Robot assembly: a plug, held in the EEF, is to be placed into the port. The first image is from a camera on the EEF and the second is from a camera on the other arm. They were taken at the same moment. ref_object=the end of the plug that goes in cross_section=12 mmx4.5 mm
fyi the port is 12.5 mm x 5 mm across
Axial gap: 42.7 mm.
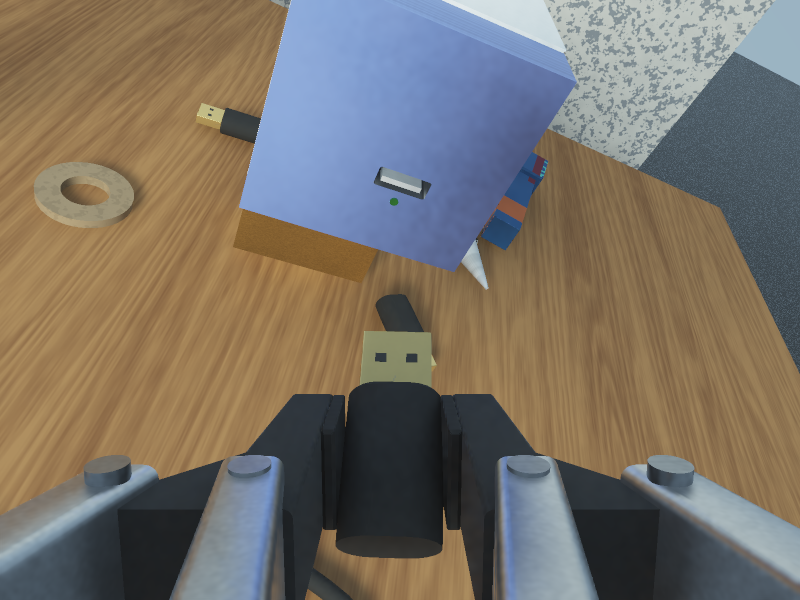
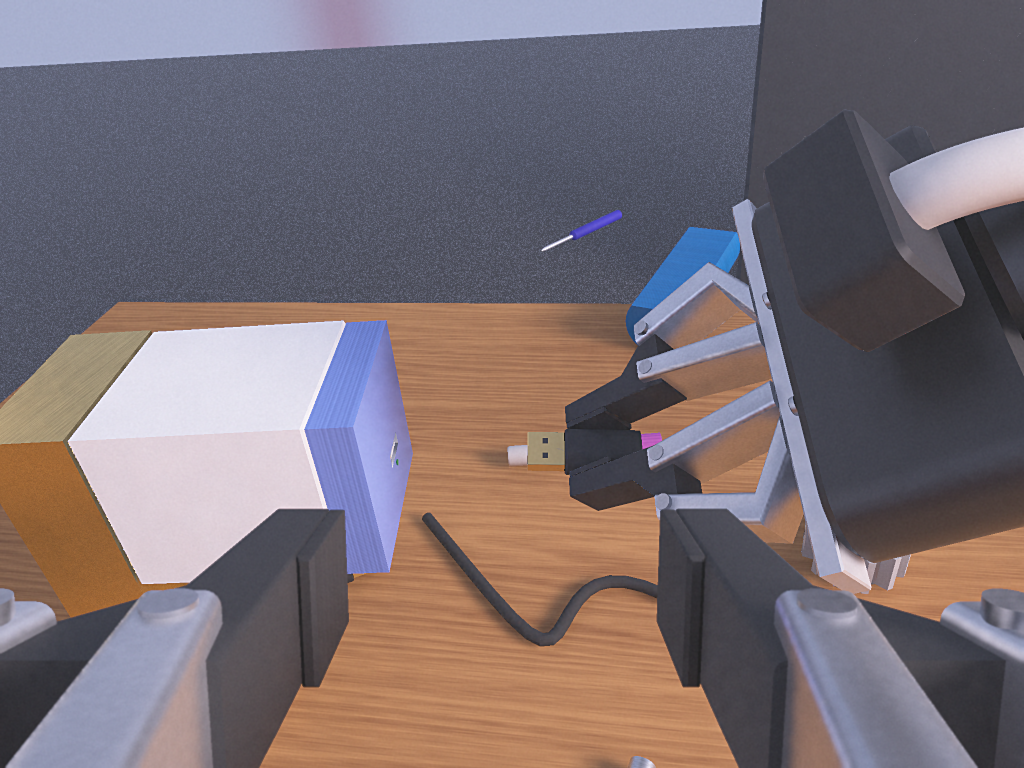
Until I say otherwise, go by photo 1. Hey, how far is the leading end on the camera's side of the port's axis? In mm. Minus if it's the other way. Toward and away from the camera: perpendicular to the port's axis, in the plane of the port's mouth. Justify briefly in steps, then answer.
Photo 1: leading end at (397, 338), port at (402, 183)
Photo 2: leading end at (527, 451), port at (394, 449)
Let g be the gap along the axis, d the offset away from photo 1's camera, and s the offset to the right in photo 1
s ≈ -1.0 mm
In photo 1 it looks 27.2 mm out along the axis: 0.57 g + 0.82 d + 0.01 s = 27.2
In photo 2 it looks 42.2 mm out along the axis: 0.98 g + 0.19 d + 0.11 s = 42.2
Solving: g = 42.5 mm, d = 3.7 mm
=> -3.7
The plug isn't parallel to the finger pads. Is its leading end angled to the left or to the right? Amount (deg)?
right, 2 deg
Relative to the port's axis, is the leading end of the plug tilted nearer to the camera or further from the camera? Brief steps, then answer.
If it were straight, the plug would be seen about 50° from end-on
It's seen about 55° from end-on
Its tail end leans 55 - 50 = 5° further from the camera, so its leading end points nearer to the camera
=> nearer
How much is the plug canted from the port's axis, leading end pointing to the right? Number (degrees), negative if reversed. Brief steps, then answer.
Leading end at (397, 338)
30 mm back along its center line: (390, 504)
If it were straight, that would be at (396, 498)
The difference has a component of 6.4 px to the left
At about 6.88 px/mm, that's 6.4 / 6.88 = 0.9 mm
Its tail end leans asin(0.9 / 30) = 2° that way, so its leading end points to the right
=> +2
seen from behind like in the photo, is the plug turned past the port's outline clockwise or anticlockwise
anticlockwise
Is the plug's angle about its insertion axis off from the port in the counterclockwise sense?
Yes.
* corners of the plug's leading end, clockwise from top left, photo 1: (363, 329), (431, 331), (430, 346), (364, 344)
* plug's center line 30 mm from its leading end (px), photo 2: (621, 452)
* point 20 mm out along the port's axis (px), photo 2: (455, 446)
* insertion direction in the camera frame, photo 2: [-1.00, 0.05, 0.06]
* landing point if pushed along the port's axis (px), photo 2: (396, 457)
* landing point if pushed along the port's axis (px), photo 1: (398, 195)
